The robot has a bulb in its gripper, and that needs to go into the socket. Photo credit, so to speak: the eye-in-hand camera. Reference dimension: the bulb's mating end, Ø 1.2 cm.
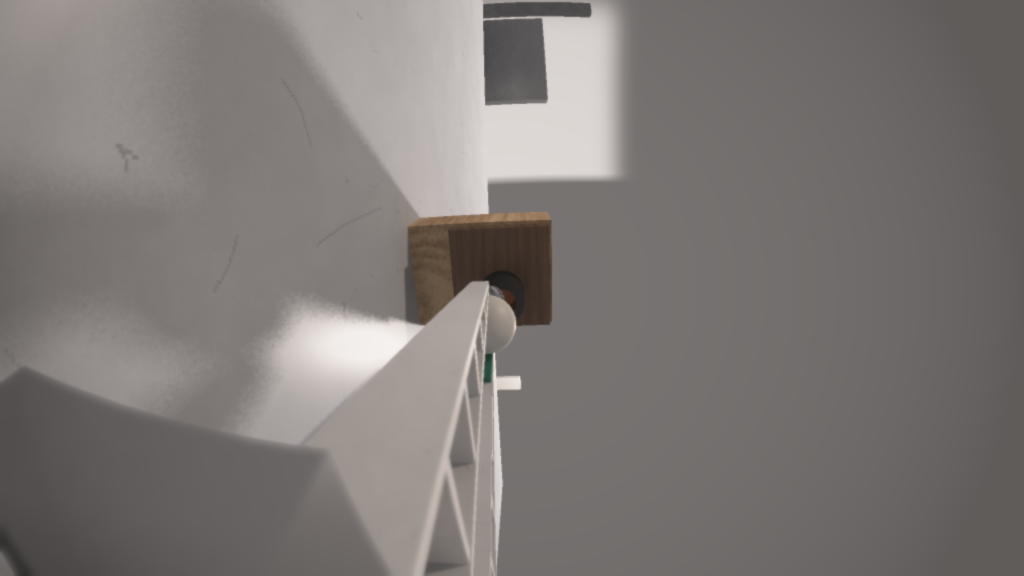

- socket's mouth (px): [500, 303]
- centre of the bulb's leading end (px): [490, 298]
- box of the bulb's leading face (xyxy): [476, 285, 504, 311]
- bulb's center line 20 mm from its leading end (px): [487, 318]
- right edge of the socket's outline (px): [516, 305]
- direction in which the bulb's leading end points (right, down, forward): [0.00, -0.33, 0.94]
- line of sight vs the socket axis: 23°
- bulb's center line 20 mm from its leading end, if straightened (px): [486, 319]
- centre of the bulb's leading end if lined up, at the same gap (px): [500, 305]
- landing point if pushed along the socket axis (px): [490, 296]
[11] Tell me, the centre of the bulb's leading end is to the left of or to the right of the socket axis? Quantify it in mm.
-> left, 4.6 mm
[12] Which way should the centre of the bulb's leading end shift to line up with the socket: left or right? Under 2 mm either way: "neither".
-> right
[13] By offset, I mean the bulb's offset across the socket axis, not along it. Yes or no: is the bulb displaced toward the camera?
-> Yes
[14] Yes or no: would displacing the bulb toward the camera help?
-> No
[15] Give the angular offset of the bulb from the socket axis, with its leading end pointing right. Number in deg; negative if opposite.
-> -1
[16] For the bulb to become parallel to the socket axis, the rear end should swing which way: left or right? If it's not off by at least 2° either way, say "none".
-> none
